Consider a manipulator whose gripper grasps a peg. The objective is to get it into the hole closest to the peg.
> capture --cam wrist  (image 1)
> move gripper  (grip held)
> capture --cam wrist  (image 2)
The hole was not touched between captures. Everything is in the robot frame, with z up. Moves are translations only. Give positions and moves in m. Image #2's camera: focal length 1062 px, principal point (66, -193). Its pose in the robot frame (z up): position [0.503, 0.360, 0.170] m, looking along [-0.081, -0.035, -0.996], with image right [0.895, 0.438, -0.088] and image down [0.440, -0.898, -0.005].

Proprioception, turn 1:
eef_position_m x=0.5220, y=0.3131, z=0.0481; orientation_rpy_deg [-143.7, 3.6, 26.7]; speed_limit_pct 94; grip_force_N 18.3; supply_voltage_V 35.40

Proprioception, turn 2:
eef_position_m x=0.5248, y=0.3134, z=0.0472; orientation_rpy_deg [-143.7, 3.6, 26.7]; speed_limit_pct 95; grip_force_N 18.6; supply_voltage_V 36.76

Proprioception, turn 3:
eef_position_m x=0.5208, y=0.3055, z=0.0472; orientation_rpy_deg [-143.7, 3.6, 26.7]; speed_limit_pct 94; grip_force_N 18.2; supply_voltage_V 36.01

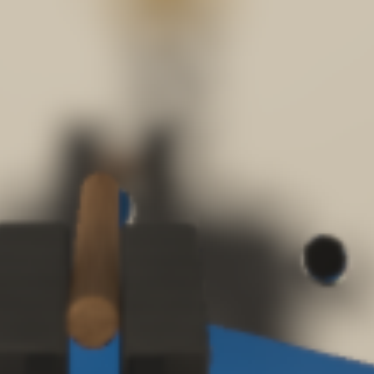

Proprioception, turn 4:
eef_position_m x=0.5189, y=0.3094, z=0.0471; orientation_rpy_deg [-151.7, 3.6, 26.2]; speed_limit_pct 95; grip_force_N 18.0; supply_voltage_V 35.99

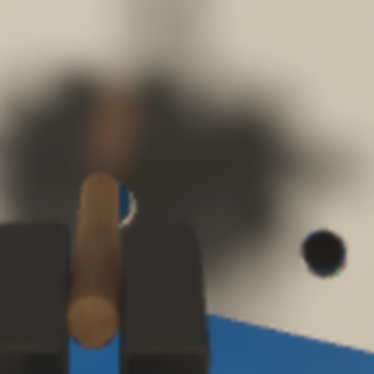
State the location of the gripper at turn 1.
x=0.5220, y=0.3131, z=0.0481

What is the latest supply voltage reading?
35.99 V

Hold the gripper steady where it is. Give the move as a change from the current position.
x=0.0000, y=0.0000, z=0.0000

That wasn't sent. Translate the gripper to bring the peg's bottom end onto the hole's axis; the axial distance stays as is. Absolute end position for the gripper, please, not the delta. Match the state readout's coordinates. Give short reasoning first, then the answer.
Now at x=0.5189, y=0.3094, z=0.0471
Move by x=0.0026, y=-0.0023, z=0.0000
x: 0.5189 + 0.0026 = 0.5215
y: 0.3094 - 0.0023 = 0.3071
z: 0.0471 + 0.0000 = 0.0471
So: x=0.5215, y=0.3071, z=0.0471
